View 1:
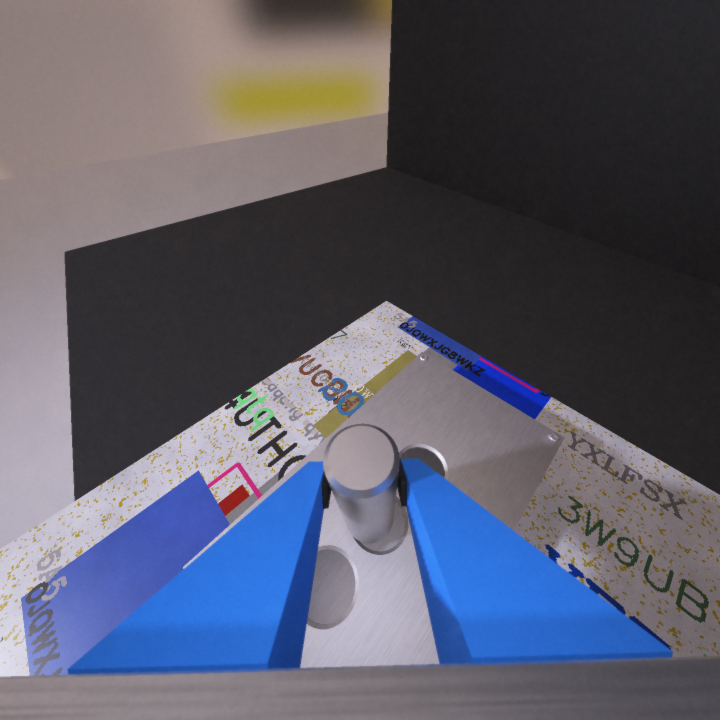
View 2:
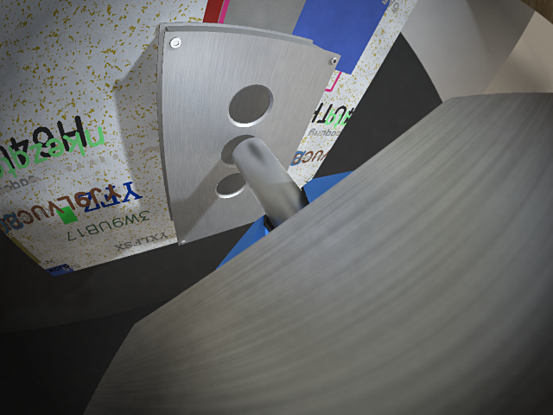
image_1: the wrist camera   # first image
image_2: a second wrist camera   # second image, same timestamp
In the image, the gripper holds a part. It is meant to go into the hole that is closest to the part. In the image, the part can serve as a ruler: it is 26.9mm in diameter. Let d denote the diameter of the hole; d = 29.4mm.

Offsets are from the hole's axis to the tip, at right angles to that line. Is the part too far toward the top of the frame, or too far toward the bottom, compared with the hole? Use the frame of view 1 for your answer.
Too far toward the top
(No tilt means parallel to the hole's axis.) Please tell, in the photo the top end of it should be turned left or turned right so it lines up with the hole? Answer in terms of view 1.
right
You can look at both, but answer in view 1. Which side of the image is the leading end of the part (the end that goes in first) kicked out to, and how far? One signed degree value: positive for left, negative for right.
-2°
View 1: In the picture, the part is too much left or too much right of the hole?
Too much left
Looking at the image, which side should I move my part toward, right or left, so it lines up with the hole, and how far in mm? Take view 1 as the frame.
Right, 5.3 mm
